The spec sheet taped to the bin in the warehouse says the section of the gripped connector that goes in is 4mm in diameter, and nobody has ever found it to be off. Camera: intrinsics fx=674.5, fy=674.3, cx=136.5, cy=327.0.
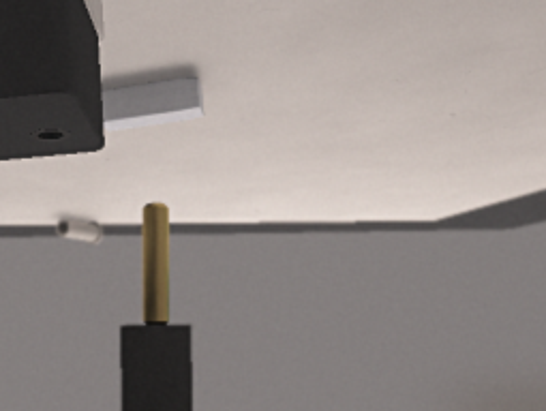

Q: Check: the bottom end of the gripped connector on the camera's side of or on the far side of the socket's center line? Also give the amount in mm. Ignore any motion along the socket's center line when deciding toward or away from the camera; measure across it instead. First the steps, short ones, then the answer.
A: Tip at (155, 204), socket at (50, 135)
Gap along the axis ≈ 14.5 mm
Pushed straight in, it lands at (149, 107)
Its miss has a component of 23.2 px towards the camera
Scale that way ≈ 2.13 px/mm
Offset = 23.2 / 2.13 = 10.9 mm
Final answer: 10.9 mm to the camera's side

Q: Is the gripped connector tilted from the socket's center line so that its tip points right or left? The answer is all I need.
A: Right

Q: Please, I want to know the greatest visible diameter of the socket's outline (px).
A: 26

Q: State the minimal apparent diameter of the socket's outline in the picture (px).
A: 8

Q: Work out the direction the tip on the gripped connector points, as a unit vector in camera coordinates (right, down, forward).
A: [-0.01, -1.00, -0.02]
